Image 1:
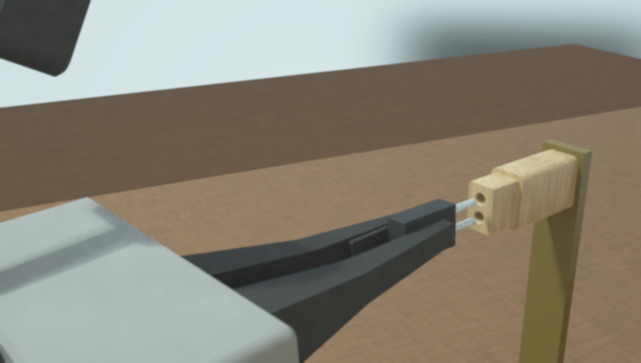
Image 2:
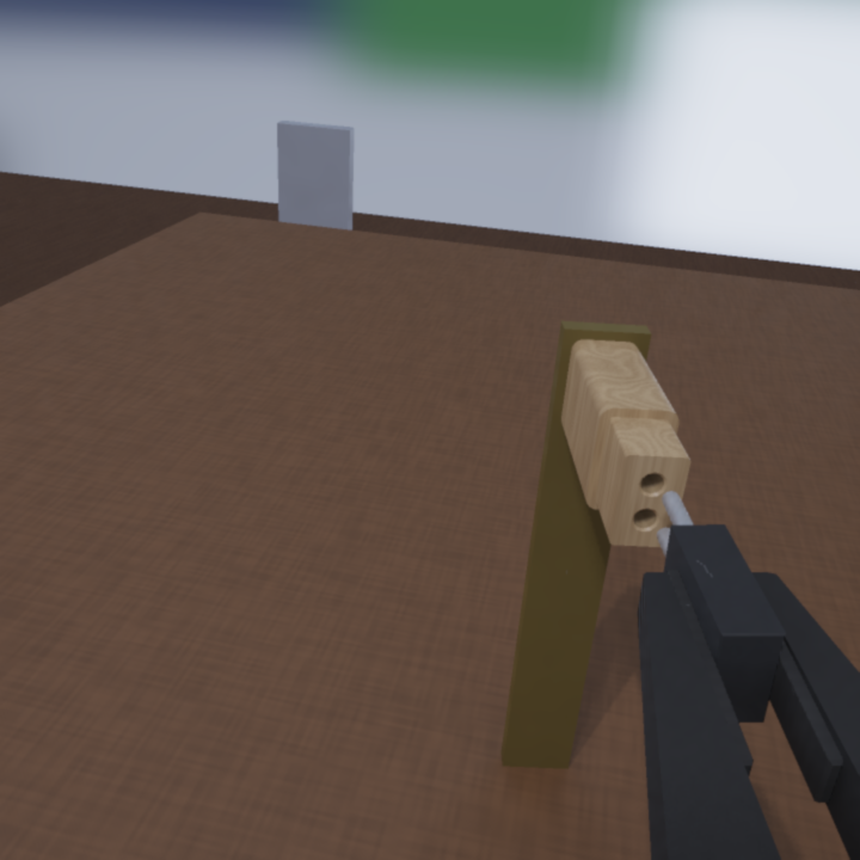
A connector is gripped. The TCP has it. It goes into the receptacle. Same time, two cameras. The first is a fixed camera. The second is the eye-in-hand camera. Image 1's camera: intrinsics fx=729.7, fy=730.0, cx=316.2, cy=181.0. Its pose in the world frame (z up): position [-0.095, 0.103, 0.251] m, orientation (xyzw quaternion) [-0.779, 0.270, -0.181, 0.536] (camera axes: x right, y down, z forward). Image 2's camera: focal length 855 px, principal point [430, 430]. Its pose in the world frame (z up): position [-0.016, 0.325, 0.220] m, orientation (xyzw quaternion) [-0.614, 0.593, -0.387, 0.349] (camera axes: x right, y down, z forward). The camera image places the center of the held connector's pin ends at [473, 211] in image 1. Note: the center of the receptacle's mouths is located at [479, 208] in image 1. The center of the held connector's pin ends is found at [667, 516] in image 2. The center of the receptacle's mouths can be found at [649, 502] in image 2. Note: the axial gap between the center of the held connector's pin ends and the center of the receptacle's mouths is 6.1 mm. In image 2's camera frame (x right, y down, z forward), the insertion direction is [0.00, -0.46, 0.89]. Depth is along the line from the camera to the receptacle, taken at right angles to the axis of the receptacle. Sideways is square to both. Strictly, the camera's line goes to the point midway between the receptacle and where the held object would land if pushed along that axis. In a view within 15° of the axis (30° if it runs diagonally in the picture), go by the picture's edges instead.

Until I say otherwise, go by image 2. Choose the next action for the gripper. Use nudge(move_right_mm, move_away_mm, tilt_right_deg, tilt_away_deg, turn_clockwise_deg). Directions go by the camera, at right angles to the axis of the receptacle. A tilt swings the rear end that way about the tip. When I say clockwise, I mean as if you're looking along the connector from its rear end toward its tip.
nudge(-2.1, -0.2, 0, 0, 4)
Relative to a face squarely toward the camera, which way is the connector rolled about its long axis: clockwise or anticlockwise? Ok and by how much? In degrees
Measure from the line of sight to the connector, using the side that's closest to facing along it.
clockwise, 27°
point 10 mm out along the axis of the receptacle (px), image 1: [462, 214]
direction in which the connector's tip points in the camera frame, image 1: [0.79, -0.23, 0.57]
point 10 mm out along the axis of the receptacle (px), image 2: [661, 531]
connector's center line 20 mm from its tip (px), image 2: [698, 583]
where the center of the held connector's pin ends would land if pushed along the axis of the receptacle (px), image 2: [659, 499]
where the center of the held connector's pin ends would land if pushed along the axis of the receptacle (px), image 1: [483, 208]
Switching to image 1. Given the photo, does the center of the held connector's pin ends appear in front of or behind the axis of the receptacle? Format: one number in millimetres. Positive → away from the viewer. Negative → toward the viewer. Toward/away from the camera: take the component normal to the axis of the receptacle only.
-2.0
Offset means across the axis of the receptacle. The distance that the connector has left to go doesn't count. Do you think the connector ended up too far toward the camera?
Yes
